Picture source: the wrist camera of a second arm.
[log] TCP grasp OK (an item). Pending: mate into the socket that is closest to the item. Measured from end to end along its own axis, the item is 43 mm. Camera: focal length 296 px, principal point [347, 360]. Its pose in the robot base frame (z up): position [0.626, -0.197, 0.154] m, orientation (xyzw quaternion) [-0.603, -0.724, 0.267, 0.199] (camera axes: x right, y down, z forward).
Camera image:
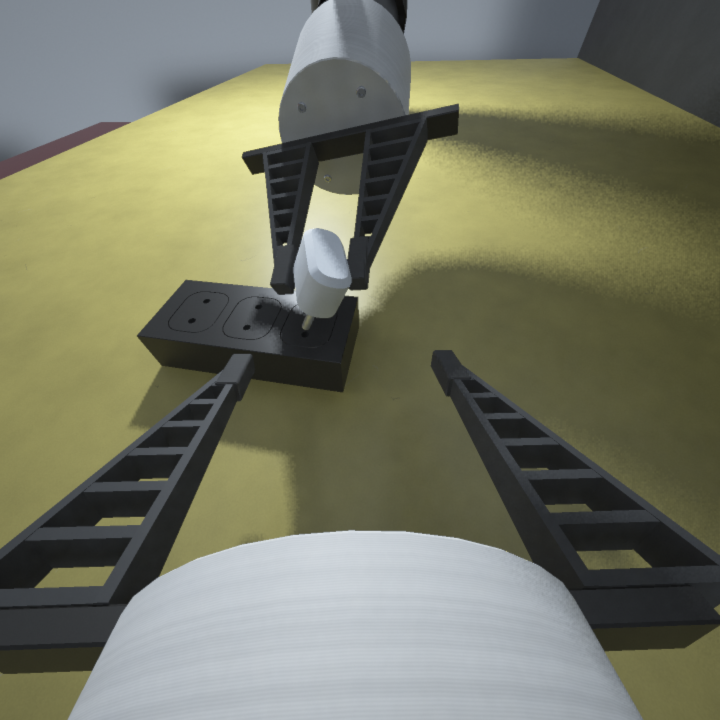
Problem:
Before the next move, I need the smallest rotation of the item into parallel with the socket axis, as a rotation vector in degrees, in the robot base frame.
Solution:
[25, 1, 0]

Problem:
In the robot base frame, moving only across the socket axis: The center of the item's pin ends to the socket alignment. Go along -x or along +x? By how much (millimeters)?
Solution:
-x, 5.7 mm

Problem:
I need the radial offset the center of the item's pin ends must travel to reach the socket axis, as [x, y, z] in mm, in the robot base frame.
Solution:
[-5.7, 0.0, 0.0]

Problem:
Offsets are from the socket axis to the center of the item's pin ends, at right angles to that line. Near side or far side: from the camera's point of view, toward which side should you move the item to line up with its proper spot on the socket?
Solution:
Far side

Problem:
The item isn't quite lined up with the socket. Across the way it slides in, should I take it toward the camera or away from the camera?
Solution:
away

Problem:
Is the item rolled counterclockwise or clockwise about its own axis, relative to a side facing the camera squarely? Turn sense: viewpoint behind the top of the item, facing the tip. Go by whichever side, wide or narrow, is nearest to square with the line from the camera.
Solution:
counterclockwise

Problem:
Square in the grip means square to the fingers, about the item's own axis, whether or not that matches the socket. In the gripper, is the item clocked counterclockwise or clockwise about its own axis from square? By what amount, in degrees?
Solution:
counterclockwise, 23°

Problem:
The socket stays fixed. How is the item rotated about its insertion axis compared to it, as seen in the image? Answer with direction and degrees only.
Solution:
counterclockwise 22 degrees

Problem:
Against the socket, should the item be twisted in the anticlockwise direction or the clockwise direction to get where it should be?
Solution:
clockwise

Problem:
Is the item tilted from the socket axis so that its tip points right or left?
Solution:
left

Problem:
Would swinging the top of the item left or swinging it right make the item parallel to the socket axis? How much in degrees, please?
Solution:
left, 23°

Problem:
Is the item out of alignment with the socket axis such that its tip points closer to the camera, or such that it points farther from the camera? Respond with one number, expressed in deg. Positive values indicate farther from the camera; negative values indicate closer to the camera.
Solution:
9

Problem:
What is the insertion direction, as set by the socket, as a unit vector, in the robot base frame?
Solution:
[0.00, 0.00, -1.00]

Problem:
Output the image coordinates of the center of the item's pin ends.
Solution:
[303, 314]

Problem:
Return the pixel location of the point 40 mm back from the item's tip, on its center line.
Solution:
[327, 257]

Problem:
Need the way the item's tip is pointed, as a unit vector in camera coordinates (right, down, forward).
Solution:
[-0.38, 0.53, 0.76]

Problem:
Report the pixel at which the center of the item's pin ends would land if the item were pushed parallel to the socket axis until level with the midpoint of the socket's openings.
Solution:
[307, 329]

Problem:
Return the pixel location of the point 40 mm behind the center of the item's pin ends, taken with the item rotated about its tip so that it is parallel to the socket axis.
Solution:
[290, 248]
